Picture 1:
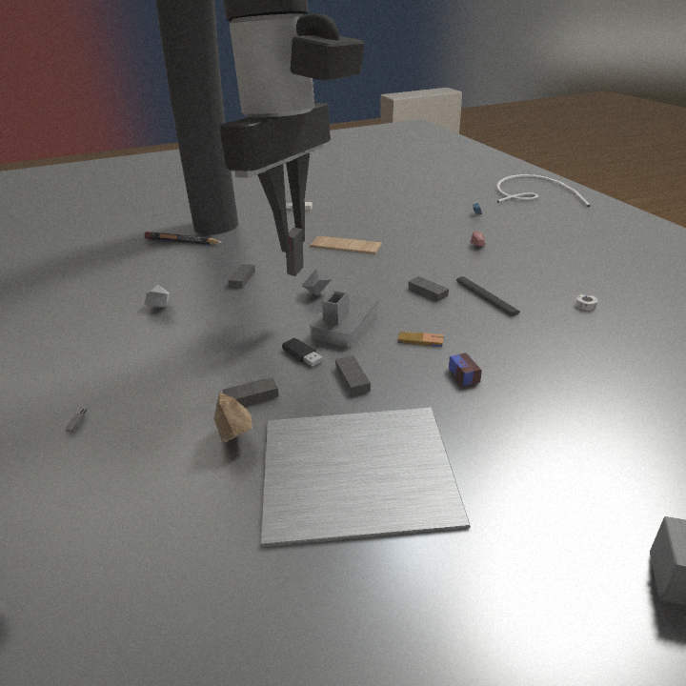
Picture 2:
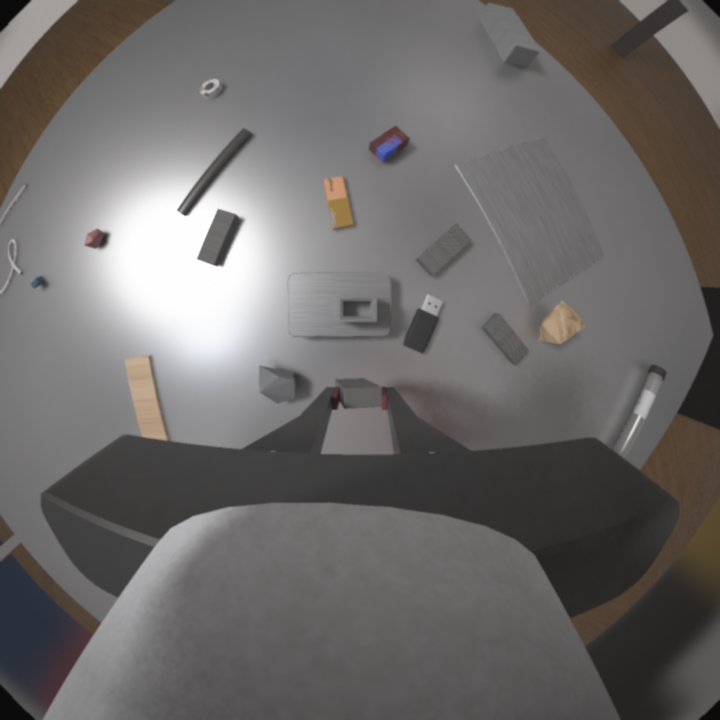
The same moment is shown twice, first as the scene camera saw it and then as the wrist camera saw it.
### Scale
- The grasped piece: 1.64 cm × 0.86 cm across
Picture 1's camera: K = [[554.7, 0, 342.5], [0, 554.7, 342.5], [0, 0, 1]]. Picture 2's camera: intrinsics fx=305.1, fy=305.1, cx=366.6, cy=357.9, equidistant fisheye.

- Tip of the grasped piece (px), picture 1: [295, 270]
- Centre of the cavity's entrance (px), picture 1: [335, 297]
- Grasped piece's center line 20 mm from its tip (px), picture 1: [294, 252]
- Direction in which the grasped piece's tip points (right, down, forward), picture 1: [-0.02, 0.73, 0.69]
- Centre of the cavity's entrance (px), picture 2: [357, 308]
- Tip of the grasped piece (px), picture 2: [349, 386]
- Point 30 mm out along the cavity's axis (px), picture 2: [359, 308]
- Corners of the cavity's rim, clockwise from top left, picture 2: [342, 300], [371, 300], [371, 316], [342, 316]
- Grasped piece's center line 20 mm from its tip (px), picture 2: [355, 391]
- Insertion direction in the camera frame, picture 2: [-0.07, -0.16, 0.99]
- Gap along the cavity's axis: 16.7 mm
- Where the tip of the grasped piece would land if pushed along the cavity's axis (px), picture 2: [349, 379]
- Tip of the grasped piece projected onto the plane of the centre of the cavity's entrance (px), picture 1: [296, 286]

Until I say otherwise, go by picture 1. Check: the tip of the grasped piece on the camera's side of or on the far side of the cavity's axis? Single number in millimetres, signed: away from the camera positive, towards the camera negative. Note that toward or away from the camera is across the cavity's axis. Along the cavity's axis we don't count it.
25.2

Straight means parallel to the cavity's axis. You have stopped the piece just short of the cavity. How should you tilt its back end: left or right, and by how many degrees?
Left, 2.4°

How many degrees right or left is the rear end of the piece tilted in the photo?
2.4° right.

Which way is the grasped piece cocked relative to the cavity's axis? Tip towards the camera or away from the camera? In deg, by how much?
10.0° away
